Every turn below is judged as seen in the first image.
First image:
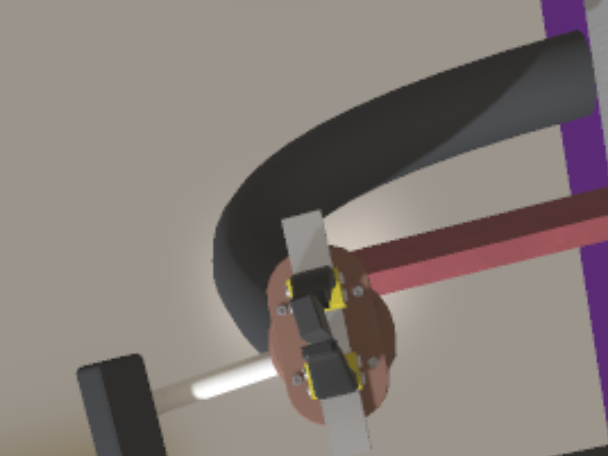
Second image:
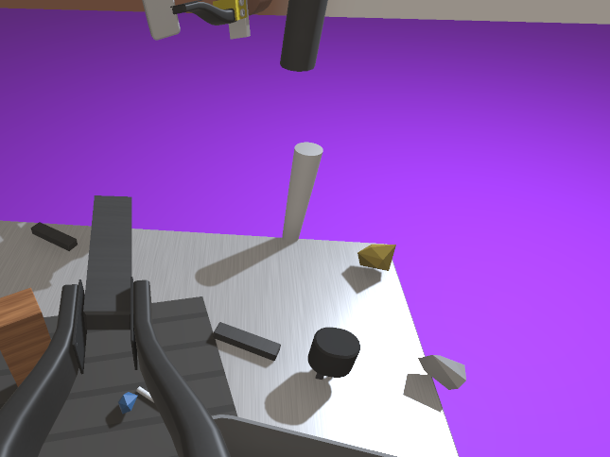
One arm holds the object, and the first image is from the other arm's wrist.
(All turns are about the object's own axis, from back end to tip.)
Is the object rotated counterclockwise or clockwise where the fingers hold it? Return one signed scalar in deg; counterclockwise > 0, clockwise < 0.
+6
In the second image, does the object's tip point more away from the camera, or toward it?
Away
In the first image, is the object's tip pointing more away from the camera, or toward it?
Toward
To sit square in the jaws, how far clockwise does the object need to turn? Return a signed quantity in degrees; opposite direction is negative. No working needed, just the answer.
+6
